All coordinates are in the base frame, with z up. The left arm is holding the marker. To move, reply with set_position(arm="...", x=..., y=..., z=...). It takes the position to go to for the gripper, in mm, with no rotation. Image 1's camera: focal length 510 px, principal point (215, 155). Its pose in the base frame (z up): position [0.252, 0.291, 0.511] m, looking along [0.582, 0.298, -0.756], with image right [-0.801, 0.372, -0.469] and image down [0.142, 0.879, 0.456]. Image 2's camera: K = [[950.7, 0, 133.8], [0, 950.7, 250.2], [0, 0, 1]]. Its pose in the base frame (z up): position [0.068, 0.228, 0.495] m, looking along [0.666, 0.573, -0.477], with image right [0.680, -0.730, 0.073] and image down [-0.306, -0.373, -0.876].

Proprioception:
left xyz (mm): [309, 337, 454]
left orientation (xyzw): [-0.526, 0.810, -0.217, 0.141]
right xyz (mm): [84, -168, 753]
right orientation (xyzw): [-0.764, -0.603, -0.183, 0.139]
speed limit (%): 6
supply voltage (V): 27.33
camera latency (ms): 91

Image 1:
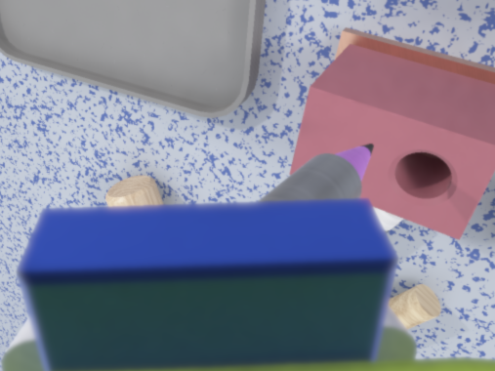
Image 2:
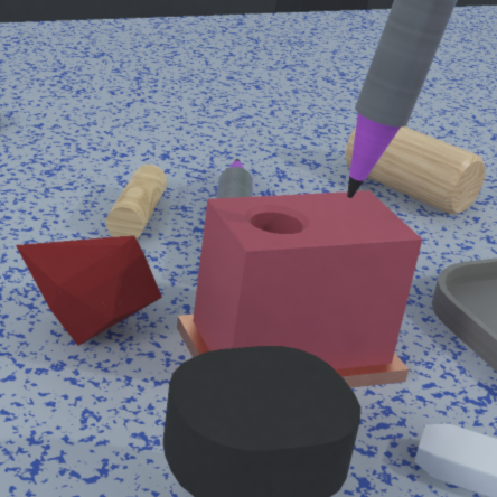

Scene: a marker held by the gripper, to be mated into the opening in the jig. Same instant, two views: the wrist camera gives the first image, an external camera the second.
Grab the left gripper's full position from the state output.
[309, 337, 454]
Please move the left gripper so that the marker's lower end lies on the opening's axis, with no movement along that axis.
set_position(arm="left", x=302, y=356, z=454)
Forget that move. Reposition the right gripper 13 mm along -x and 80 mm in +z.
set_position(arm="right", x=71, y=-168, z=833)
